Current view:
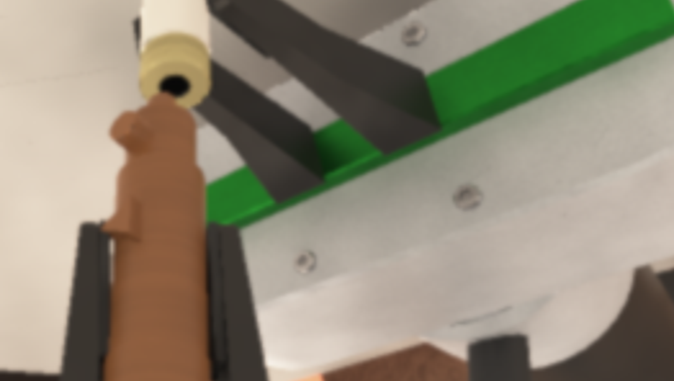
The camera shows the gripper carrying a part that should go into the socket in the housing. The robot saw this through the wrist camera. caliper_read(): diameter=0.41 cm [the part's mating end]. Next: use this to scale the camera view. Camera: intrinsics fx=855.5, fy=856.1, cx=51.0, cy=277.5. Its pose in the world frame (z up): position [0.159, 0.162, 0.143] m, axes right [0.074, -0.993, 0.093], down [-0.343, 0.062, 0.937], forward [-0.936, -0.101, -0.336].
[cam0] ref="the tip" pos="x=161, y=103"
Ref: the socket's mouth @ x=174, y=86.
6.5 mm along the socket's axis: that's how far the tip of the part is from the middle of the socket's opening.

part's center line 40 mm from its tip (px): x=157, y=354
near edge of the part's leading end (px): x=161, y=92
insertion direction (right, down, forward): [0.09, -0.82, 0.57]
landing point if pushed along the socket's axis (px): x=162, y=71
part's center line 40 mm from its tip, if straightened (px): x=157, y=354
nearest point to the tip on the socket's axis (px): x=174, y=118
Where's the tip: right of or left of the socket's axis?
left
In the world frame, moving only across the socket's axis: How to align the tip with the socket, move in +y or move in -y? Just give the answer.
-y
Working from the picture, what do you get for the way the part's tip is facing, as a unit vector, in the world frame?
[-0.24, -0.19, -0.95]
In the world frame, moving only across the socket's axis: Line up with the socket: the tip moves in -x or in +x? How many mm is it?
-x, 2.5 mm
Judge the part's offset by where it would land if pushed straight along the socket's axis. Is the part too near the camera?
Yes
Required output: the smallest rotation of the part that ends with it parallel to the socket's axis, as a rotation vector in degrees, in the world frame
[0, 0, 0]
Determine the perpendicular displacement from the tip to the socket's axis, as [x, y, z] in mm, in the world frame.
[-2.5, -2.2, 1.1]
